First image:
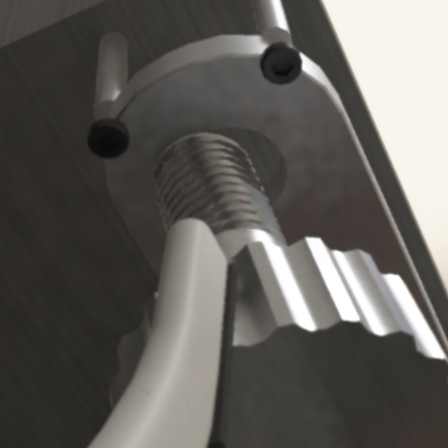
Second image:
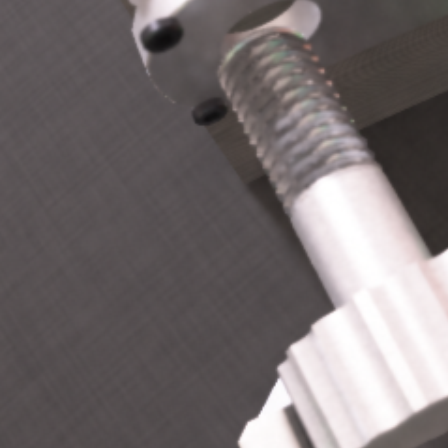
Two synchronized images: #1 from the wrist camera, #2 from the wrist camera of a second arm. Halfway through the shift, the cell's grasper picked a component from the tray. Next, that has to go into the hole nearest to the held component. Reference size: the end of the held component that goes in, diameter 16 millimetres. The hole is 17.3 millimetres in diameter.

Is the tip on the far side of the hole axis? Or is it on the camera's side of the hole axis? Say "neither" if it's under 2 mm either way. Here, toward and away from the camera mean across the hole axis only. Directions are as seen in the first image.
neither
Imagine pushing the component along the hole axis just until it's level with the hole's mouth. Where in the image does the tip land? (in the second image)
[259, 52]
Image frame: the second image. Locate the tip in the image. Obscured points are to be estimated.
[261, 57]
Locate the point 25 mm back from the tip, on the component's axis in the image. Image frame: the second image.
[326, 176]
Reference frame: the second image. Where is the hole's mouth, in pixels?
[271, 33]
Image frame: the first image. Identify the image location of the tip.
[202, 174]
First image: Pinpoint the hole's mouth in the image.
[232, 175]
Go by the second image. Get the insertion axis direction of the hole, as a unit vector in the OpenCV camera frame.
[-0.44, -0.89, 0.15]
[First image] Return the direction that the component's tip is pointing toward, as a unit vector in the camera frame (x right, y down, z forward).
[-0.23, -0.51, 0.83]
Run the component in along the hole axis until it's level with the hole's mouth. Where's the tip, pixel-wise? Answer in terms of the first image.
[201, 171]
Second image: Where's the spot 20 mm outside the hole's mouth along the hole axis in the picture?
[321, 136]
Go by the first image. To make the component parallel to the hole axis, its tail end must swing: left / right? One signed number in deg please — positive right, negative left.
-7
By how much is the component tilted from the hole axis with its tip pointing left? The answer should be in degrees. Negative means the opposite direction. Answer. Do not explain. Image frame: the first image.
7
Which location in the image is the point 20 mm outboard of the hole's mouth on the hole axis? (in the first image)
[242, 246]
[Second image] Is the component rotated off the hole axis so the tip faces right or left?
Left
